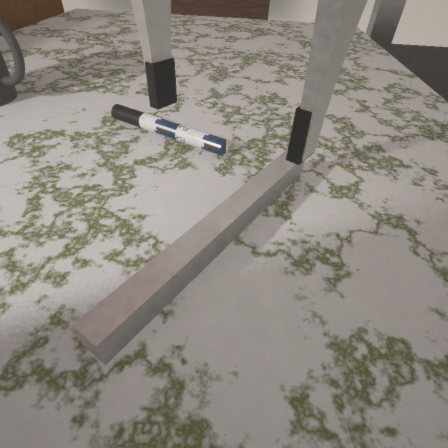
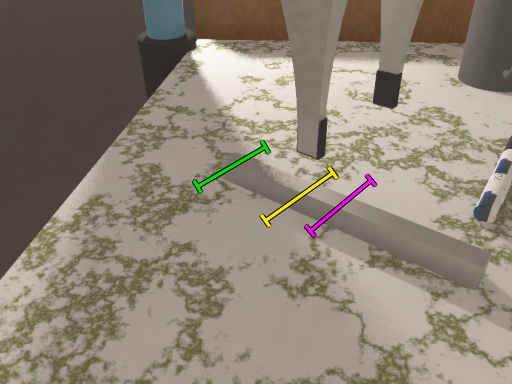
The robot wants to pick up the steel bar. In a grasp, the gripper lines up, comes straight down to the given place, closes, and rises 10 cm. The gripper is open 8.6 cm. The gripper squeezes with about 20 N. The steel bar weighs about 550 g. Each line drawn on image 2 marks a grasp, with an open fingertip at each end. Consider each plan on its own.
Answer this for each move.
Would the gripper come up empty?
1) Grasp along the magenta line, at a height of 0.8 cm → No.
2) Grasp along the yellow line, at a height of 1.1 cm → No.
